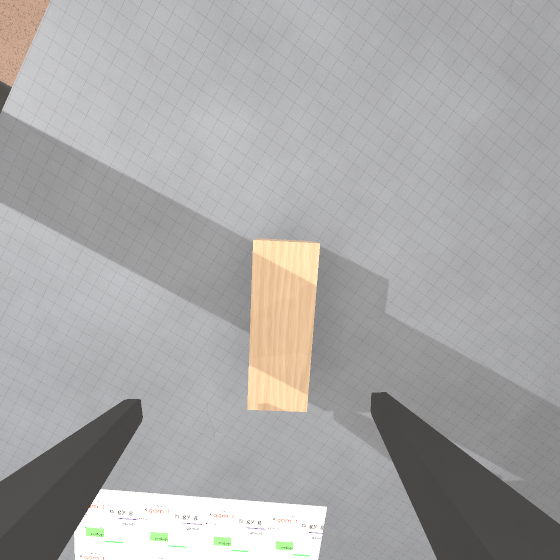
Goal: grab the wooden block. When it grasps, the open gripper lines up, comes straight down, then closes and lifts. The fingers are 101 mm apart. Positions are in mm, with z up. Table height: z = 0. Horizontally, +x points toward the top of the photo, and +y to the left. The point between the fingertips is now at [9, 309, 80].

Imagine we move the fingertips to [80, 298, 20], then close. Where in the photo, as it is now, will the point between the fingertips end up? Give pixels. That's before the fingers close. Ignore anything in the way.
[280, 239]

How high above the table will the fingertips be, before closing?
20 mm

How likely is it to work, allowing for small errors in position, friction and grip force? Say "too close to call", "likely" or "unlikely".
likely

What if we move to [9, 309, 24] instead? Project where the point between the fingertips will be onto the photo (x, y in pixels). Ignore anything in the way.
[263, 350]

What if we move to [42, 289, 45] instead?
[298, 310]

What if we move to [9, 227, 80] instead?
[442, 403]
